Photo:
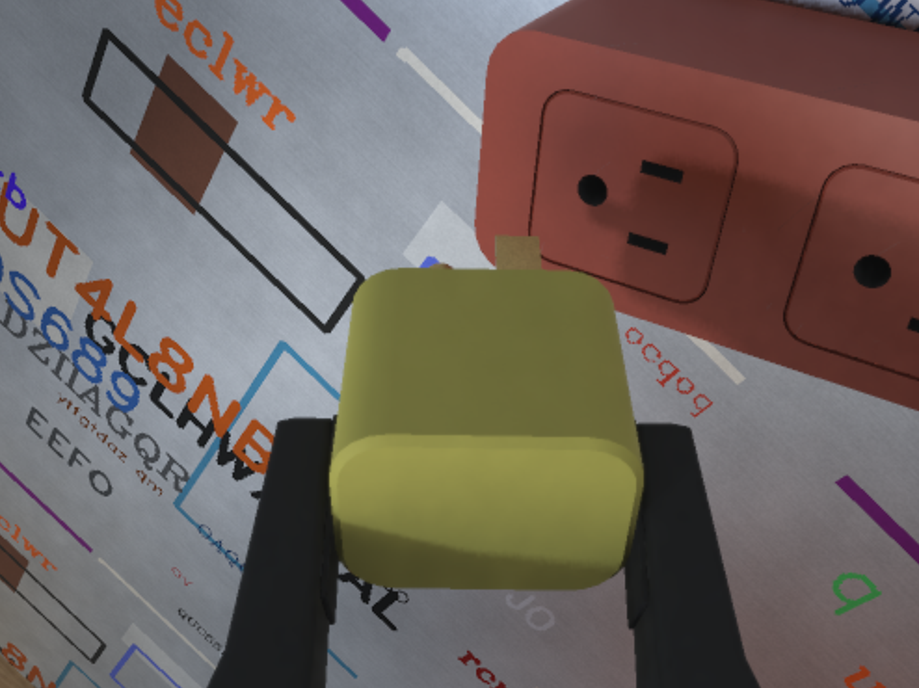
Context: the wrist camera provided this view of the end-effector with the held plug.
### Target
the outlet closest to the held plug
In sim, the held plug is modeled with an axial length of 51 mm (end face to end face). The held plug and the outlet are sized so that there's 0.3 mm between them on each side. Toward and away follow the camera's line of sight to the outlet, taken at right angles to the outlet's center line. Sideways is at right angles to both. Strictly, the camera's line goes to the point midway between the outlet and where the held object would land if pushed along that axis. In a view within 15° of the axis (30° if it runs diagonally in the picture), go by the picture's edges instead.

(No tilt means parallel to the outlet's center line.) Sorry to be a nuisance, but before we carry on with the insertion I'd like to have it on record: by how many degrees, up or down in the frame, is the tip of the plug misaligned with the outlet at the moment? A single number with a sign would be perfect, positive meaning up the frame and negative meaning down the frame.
+26°
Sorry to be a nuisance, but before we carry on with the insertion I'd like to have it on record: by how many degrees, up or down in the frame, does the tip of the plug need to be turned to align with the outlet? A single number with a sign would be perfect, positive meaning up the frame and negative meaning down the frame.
-26°
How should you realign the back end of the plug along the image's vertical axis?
Tilt it up
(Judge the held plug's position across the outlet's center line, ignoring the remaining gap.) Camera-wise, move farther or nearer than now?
Nearer
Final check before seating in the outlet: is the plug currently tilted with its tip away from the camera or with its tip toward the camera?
It is tilted with its tip 15° away from the camera.
